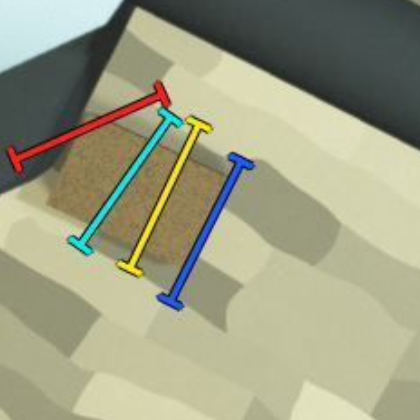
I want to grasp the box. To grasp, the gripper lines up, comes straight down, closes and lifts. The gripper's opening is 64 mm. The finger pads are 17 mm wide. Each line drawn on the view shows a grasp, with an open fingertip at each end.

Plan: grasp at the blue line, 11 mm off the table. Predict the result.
It's held firmly, and lifts cleanly.
